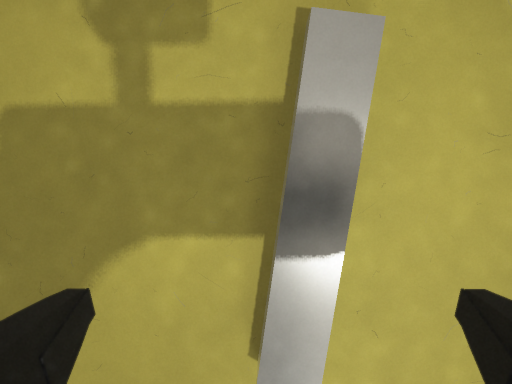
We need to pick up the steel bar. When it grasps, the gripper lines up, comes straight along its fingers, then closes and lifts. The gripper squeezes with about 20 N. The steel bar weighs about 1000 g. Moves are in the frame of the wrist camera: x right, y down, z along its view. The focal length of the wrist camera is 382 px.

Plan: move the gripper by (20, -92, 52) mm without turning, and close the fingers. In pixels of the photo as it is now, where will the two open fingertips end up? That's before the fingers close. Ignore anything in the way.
(198, 31) and (437, 25)

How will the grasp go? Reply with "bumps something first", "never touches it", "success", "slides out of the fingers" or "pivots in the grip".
never touches it

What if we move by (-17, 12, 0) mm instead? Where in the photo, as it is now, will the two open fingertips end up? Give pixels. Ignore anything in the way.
(26, 347) and (388, 350)

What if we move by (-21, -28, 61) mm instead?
(104, 193) and (327, 192)

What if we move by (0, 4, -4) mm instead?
(85, 321) and (466, 323)

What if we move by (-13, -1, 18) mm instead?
(76, 281) and (383, 281)

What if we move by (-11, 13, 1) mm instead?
(53, 351) and (413, 354)

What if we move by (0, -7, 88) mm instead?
(169, 235) and (361, 234)
